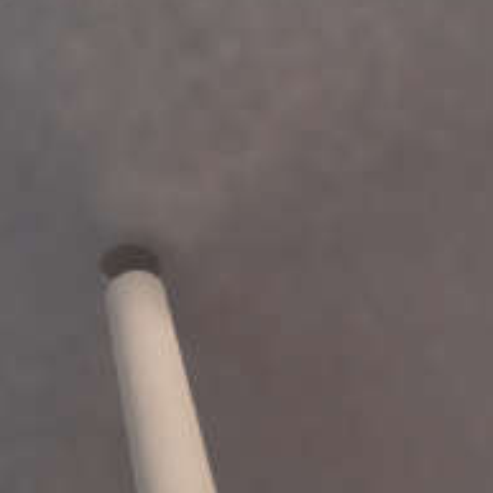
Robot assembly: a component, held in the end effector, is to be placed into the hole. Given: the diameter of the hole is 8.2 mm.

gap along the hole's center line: 3 mm
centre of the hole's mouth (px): (130, 269)
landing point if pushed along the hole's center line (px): (135, 277)
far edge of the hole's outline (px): (128, 293)
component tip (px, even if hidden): (134, 291)
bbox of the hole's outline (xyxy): [99, 244, 161, 293]
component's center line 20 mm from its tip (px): (157, 403)
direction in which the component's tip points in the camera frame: [-0.19, -0.50, 0.84]
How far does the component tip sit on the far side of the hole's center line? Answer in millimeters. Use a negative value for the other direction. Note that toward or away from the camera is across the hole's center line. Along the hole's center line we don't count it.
+1
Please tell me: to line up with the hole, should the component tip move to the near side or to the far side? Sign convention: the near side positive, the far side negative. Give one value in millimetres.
+1
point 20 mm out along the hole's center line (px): (121, 376)
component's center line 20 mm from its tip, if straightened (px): (125, 404)
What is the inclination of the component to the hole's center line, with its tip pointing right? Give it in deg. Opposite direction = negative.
-10
